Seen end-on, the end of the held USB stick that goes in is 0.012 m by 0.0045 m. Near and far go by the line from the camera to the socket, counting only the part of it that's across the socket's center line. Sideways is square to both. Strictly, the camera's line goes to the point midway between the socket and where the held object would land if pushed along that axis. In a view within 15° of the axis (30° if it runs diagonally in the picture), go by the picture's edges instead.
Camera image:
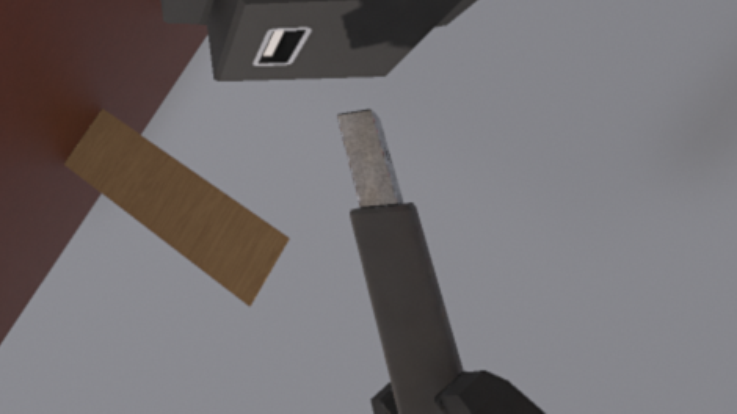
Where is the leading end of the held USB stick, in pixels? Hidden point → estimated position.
(358, 115)
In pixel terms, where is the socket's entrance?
(280, 47)
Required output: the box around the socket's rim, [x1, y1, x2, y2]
[257, 29, 306, 63]
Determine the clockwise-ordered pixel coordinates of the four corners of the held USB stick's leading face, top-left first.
(335, 113), (372, 108), (379, 117), (347, 122)
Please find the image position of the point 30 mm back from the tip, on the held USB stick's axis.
(425, 362)
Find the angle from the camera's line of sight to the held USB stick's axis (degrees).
84 degrees
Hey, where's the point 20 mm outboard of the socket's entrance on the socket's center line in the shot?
(306, 183)
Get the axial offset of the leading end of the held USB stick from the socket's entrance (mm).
10.9 mm
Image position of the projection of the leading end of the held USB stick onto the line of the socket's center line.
(293, 117)
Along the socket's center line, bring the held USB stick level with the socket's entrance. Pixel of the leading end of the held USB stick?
(341, 45)
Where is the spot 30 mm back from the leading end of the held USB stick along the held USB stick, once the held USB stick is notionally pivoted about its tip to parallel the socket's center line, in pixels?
(421, 368)
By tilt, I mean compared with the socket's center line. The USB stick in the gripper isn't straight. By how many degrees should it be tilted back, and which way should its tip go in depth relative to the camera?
10°, tip away from the camera
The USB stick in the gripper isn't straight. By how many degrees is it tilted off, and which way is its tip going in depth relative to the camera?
10°, tip toward the camera
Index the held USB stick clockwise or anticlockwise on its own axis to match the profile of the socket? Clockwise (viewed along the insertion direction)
Clockwise
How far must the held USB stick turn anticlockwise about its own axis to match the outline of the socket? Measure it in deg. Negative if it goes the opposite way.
-26
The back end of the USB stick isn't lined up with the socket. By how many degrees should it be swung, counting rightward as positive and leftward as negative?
-2°
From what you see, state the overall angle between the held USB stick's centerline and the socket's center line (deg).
10 degrees
